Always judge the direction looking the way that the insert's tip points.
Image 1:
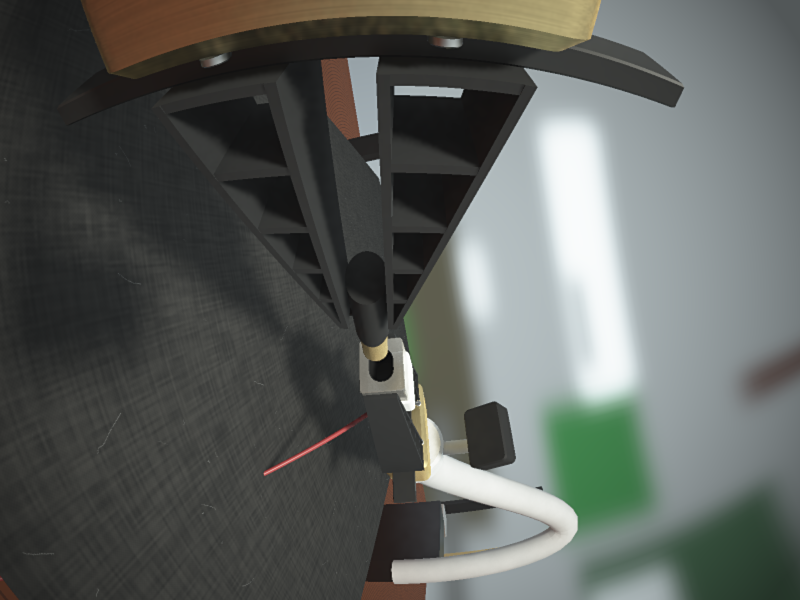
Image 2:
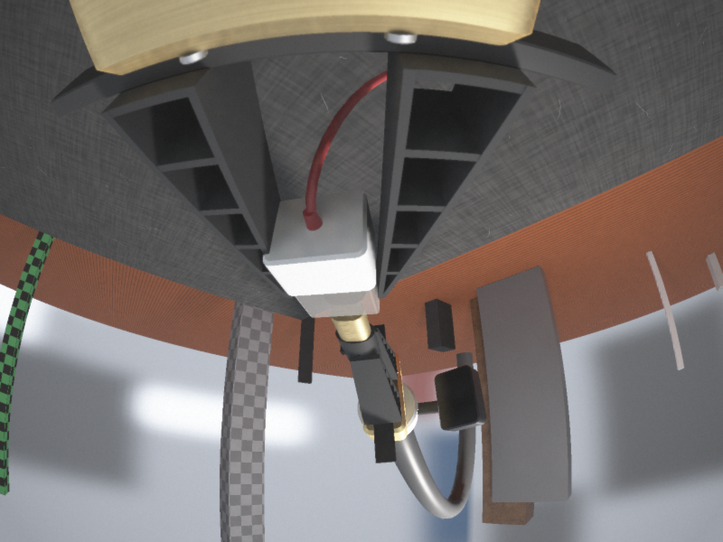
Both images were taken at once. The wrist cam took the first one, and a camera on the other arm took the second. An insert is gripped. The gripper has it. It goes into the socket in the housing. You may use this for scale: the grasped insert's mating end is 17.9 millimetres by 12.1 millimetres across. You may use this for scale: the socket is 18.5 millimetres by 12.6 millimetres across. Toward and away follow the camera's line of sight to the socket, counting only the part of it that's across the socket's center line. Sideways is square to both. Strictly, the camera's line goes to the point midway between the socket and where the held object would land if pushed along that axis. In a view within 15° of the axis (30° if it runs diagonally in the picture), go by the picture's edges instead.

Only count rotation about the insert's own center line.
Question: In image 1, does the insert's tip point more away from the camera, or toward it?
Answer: away
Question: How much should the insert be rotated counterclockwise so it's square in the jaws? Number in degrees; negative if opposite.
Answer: -4
